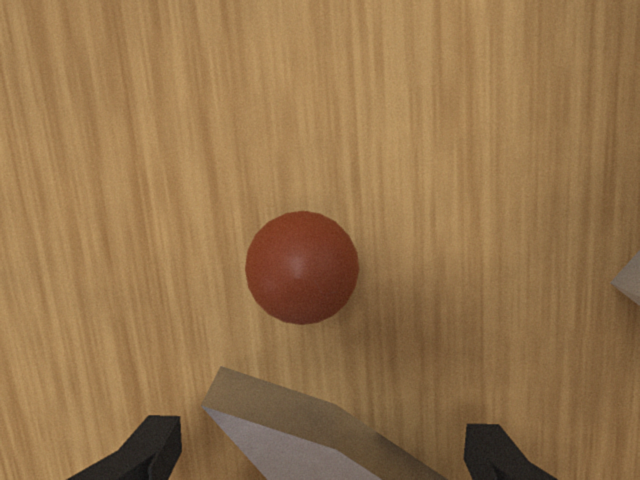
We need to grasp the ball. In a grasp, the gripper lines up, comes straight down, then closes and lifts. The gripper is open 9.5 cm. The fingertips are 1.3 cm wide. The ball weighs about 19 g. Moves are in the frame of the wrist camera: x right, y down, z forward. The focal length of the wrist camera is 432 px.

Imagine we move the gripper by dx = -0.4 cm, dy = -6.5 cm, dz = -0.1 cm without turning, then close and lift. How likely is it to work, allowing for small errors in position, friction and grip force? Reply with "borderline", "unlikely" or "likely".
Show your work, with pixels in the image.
Open fingertips: (169, 239) and (454, 245)
Their height above the table: 2.4 cm
Way in: clear.
The fingers overlap it by 1.5 cm from their tips.
Width at the pads: 3.6 cm
Once gripped, the pads press on it about 15° from head-on.
Weight: about 19 g
Center of mass: (302, 267), 1.0 cm horizontally from the middle of where it's gripped
The pads can hold that.
Answer: likely

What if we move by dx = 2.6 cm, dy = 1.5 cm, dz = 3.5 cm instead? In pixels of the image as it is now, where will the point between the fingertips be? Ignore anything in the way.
(384, 435)

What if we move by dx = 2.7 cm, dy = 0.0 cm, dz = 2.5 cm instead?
(391, 408)
